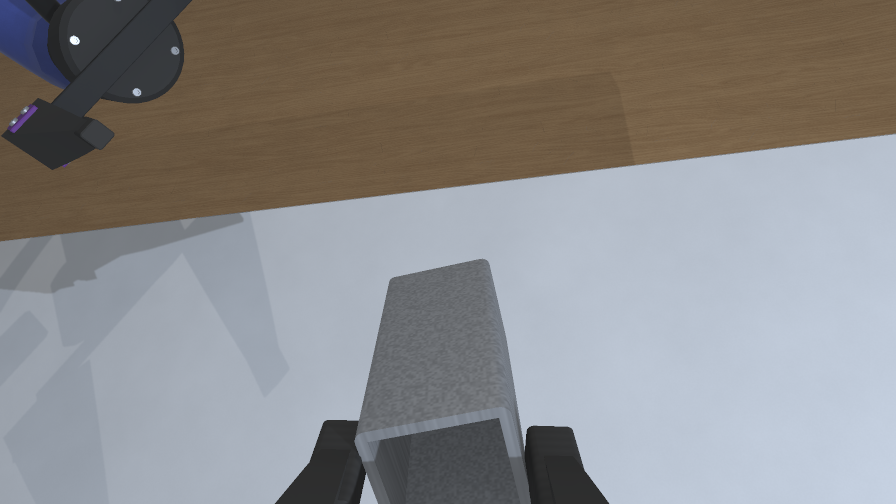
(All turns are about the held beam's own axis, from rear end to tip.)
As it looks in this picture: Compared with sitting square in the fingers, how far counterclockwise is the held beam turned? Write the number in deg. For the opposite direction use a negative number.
14.6

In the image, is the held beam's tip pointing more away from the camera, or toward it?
Away
